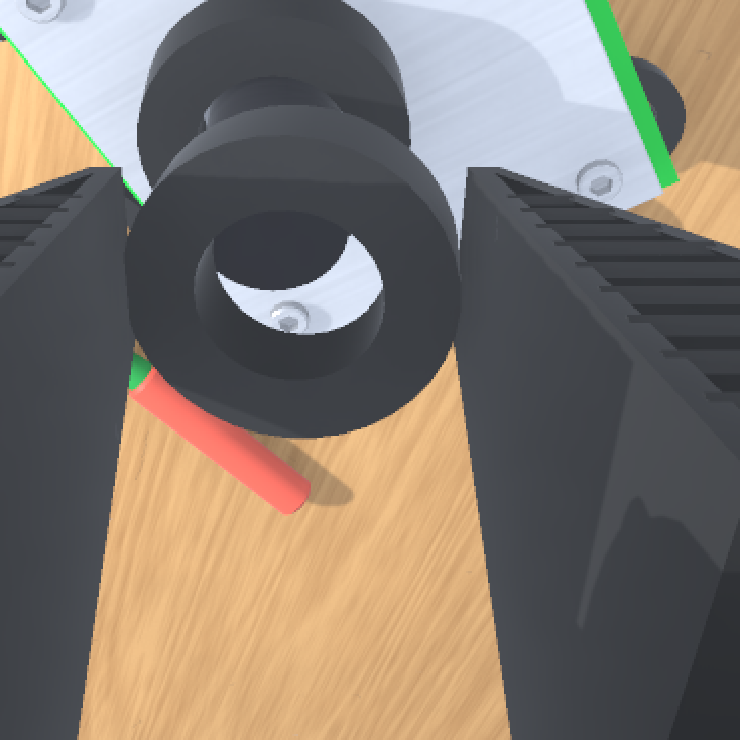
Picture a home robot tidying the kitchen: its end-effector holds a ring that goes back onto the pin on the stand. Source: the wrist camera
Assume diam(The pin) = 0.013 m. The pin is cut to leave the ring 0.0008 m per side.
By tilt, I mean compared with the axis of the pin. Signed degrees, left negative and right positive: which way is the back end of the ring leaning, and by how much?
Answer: -7°

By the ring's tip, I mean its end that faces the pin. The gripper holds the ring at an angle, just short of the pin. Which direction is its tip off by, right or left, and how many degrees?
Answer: Right, 7 degrees

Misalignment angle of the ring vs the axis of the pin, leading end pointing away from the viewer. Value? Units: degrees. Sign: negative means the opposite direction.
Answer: 11

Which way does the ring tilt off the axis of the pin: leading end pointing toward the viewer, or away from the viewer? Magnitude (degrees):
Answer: Away, 11 degrees

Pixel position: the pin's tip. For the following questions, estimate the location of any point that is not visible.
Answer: (271, 231)

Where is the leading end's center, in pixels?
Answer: (300, 256)

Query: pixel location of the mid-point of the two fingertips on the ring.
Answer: (294, 251)

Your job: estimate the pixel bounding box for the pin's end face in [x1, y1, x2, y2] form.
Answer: [194, 165, 348, 290]

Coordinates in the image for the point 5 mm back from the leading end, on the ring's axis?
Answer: (292, 284)

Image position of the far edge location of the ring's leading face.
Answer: (293, 387)

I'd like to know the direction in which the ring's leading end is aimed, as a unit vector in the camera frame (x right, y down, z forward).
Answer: [0.12, -0.48, 0.87]

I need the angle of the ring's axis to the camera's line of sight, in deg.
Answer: 27 degrees

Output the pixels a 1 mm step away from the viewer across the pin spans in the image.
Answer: 9.7

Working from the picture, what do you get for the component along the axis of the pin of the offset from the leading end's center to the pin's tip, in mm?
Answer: 3.1 mm

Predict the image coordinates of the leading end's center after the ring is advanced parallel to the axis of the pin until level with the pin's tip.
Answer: (299, 234)

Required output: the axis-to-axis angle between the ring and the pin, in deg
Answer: 13 degrees
